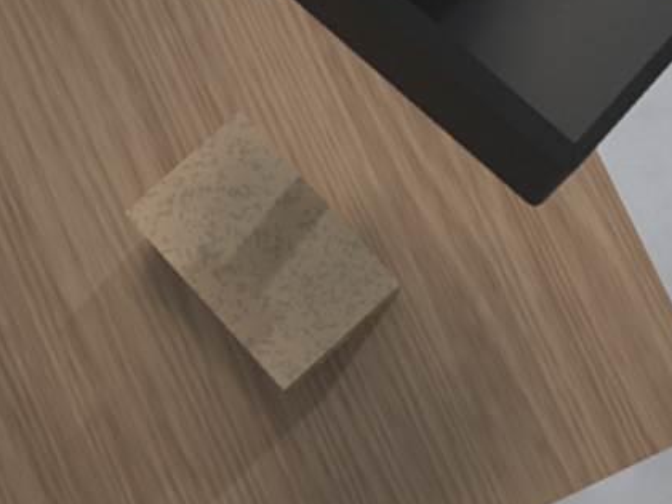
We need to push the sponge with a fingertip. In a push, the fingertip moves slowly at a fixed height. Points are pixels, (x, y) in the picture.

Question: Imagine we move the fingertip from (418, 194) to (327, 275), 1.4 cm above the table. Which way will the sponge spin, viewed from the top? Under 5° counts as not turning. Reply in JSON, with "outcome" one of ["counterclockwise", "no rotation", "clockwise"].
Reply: {"outcome": "clockwise"}
